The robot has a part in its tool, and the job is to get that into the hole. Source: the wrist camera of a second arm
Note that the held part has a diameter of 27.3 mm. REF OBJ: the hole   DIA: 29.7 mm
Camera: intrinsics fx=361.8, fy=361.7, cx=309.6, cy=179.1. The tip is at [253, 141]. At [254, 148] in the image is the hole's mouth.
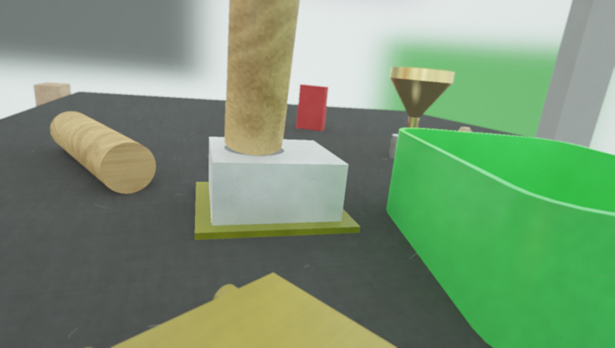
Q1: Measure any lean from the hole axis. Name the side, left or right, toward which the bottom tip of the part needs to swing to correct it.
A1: right
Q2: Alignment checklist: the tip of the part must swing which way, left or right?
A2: right
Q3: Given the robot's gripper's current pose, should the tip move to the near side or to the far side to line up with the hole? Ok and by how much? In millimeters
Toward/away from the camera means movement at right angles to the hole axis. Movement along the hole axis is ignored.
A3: Can't tell exactly from this view: somewhere between 3.0 mm to the near side and 7.0 mm to the far side. I'd look again from closer, or from another side.
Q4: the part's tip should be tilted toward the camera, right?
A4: yes
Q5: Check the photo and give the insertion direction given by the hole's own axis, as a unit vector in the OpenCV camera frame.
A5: [-0.09, 0.96, 0.28]
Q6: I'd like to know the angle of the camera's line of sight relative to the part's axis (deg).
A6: 64
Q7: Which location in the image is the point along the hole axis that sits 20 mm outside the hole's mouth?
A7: [256, 107]
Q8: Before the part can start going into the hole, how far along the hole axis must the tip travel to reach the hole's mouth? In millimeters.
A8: 4.5 mm
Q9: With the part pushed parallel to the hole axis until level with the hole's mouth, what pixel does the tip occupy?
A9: [253, 151]
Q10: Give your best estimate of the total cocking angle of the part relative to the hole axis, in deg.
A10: 15
